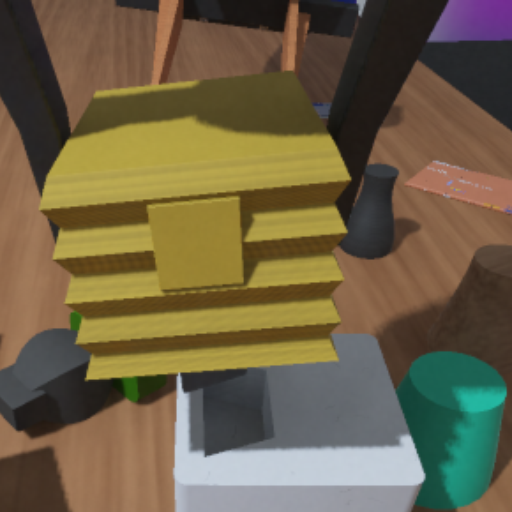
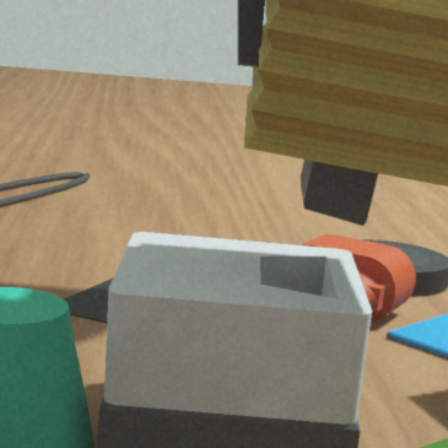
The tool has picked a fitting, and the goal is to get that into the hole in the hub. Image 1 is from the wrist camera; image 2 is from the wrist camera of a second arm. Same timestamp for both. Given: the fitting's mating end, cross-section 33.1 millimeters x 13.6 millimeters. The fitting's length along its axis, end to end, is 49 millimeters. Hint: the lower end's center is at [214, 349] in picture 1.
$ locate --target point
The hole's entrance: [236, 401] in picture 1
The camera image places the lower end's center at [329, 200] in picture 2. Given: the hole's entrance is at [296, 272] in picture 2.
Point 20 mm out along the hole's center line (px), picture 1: [240, 336]
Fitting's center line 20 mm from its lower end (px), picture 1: [206, 268]
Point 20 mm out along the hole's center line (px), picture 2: [305, 188]
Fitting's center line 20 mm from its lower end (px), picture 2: [349, 114]
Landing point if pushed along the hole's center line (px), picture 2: [321, 273]
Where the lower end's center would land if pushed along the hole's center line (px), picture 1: [213, 404]
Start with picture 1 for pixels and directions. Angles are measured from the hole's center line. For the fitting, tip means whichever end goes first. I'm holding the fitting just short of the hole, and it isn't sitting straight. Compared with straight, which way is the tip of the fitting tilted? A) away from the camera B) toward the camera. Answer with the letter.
B
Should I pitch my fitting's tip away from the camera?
Yes.
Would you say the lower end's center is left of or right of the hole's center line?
Left
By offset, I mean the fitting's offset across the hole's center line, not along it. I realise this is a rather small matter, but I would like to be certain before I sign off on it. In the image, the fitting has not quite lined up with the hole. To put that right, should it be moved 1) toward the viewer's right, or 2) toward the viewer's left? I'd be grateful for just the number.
1
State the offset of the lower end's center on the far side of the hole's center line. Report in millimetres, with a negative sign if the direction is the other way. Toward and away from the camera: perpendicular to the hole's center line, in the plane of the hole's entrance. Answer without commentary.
-1.5
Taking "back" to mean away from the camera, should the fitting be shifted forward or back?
back
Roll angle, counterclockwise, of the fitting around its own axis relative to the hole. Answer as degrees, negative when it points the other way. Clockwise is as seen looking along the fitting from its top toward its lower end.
0
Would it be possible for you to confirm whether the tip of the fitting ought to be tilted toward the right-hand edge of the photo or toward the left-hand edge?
It ought to be tilted toward the left-hand edge.
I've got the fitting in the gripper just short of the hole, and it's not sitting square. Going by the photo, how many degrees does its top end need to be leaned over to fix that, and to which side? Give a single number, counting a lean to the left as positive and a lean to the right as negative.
-6°
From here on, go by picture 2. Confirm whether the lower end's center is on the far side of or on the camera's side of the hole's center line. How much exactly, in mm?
1.6 mm to the far side
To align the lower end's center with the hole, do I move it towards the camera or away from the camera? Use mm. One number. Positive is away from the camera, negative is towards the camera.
-1.6
